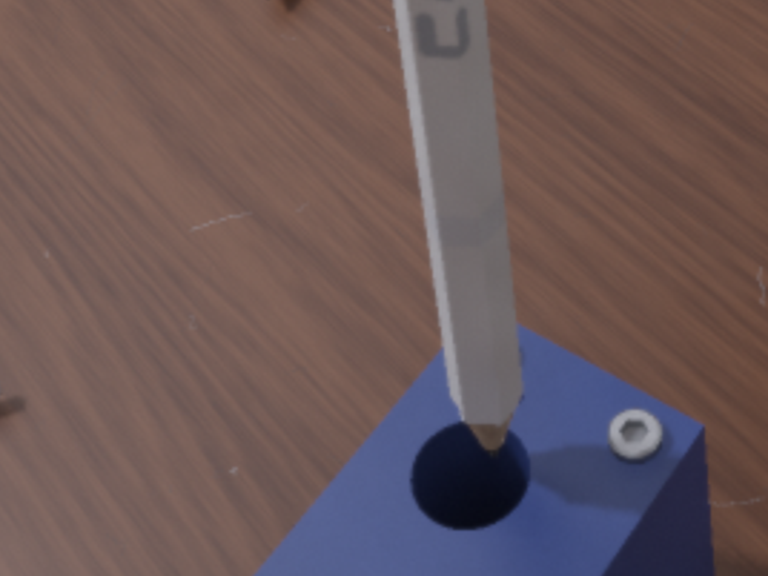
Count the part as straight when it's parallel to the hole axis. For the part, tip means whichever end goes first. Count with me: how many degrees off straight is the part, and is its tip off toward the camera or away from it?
3 degrees, toward the camera.
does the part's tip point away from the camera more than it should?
no
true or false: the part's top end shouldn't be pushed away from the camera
true
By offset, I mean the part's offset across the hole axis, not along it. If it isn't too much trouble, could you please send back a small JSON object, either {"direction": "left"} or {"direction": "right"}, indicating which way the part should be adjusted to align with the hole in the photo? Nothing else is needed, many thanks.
{"direction": "left"}
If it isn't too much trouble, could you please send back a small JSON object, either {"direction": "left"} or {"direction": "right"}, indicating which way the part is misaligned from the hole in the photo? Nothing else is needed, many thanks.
{"direction": "right"}
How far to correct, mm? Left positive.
3.0 mm
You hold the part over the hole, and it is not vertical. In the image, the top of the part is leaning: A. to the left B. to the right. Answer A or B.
B
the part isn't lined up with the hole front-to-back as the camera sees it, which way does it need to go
forward, toward the camera
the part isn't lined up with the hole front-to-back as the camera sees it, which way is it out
back, away from the camera
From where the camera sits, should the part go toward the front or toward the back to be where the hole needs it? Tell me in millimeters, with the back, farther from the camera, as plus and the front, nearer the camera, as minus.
-0.8 mm
